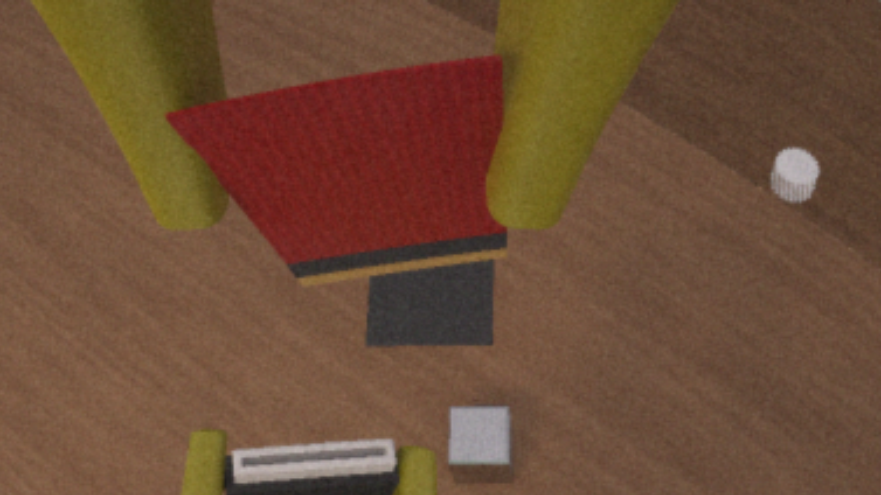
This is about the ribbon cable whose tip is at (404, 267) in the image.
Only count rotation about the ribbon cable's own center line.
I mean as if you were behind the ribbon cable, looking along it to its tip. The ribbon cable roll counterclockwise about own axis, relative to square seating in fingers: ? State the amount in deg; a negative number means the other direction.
7
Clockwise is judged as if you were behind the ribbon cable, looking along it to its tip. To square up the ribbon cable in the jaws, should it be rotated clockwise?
yes
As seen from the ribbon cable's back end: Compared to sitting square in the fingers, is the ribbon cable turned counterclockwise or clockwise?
counterclockwise
